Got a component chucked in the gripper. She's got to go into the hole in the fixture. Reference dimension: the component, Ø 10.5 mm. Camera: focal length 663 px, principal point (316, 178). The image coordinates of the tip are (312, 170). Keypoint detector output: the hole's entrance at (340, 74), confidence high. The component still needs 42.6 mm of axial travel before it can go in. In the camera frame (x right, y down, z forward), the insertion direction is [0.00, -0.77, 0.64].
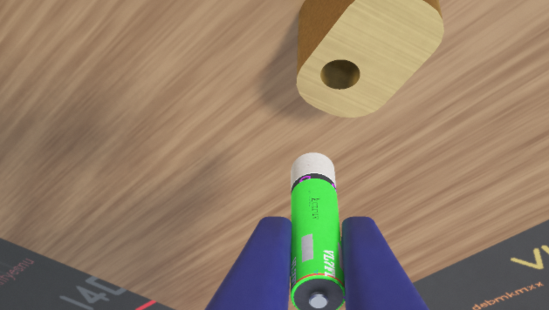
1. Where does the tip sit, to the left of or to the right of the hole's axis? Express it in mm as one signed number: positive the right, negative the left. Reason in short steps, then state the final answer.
Tip at (312, 170), hole at (340, 74)
Gap along the axis ≈ 42.6 mm
Pushed straight in, it lands at (313, 55)
Its miss has a component of 26.6 px to the left
Scale that way ≈ 3.47 px/mm
Offset = 26.6 / 3.47 = 7.7 mm
Answer: -7.7
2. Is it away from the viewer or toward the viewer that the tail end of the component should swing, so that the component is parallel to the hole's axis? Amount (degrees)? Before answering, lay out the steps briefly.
If it were straight, the component would be seen about 50° from end-on
It's seen about 33° from end-on
Its tail end leans 50 - 33 = 17° toward the viewer, so its tip points away from the viewer
Answer: 17° away
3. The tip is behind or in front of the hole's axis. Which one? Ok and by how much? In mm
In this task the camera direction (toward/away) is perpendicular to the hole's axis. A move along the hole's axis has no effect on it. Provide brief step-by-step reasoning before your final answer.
Tip at (312, 170), hole at (340, 74)
Gap along the axis ≈ 42.6 mm
Pushed straight in, it lands at (313, 55)
Its miss has a component of 19.3 px toward the viewer
Scale that way ≈ 2.65 px/mm
Offset = 19.3 / 2.65 = 7.3 mm
Answer: 7.3 mm in front
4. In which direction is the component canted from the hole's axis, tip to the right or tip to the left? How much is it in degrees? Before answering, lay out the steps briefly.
Tip at (312, 170)
30 mm back along its center line: (316, 249)
If it were straight, that would be at (312, 276)
The difference has a component of 5.2 px to the right
At about 4.75 px/mm, that's 5.2 / 4.75 = 1.1 mm
Its tail end leans asin(1.1 / 30) = 2° that way, so its tip points to the left
Answer: 2° left
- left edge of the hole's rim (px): (320, 75)
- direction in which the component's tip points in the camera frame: [-0.03, -0.56, 0.83]
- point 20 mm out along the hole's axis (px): (341, 123)
